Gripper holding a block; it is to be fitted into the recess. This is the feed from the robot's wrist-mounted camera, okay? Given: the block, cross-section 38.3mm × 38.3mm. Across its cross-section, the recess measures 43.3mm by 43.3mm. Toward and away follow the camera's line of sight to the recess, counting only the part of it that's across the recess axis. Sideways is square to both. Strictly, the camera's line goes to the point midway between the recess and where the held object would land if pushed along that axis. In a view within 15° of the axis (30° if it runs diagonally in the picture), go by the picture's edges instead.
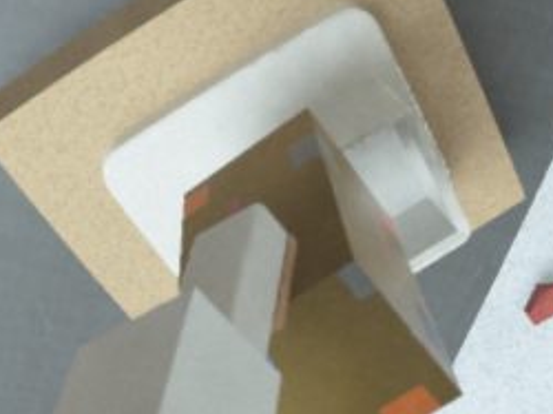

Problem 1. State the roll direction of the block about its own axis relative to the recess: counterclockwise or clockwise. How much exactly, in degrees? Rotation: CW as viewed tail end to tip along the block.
7° counterclockwise
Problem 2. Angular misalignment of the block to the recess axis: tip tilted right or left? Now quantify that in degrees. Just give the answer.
8° right
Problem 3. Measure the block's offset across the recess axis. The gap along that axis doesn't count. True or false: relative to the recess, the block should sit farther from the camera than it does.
True
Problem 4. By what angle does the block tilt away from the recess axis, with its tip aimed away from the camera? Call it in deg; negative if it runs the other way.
6
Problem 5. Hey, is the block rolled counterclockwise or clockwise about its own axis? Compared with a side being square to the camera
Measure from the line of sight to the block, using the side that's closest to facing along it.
counterclockwise
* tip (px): (288, 205)
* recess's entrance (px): (370, 220)
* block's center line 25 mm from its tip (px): (298, 254)
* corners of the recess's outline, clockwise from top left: (268, 205), (406, 121), (461, 234), (337, 310)
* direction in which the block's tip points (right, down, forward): [-0.17, -0.49, 0.86]
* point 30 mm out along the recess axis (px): (409, 277)
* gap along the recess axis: 8.4 mm
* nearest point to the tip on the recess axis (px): (380, 235)
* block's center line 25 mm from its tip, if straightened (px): (315, 254)
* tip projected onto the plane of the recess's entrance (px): (280, 190)
